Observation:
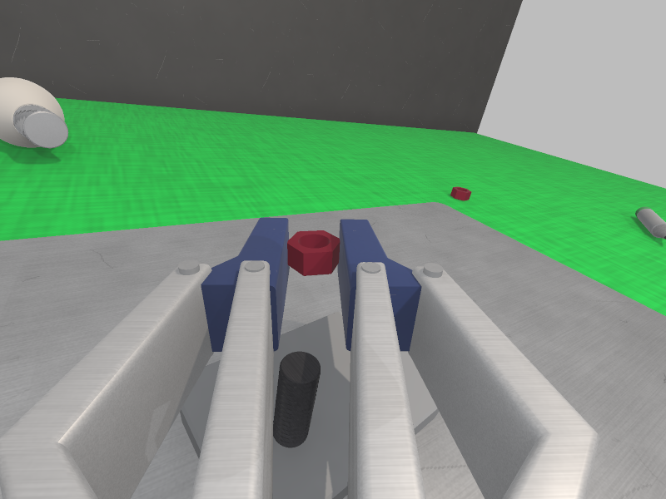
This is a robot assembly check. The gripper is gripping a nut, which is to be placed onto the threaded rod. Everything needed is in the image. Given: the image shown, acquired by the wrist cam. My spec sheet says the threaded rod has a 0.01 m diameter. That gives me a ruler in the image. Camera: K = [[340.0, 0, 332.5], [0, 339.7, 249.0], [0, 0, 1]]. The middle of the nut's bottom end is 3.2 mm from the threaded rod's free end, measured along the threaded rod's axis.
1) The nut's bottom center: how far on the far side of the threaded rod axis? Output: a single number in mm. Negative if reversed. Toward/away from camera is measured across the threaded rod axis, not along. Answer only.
42.5
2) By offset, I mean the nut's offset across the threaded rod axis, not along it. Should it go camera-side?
Yes.
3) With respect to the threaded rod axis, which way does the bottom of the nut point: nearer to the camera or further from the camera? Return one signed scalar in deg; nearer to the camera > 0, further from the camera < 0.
0
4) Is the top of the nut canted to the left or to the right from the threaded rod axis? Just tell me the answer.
Left
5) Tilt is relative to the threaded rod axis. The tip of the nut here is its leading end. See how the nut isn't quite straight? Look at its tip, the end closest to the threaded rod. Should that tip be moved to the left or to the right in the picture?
Left
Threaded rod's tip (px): (300,365)
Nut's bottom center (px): (313,263)
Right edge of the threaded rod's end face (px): (320,368)
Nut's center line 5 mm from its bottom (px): (314,250)
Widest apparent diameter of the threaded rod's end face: 40 px
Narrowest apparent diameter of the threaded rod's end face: 31 px
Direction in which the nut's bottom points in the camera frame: [-0.04, 0.88, 0.47]
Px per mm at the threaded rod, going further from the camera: 3.3
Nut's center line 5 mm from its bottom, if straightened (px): (315,250)
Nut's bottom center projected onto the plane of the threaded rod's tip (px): (312,270)
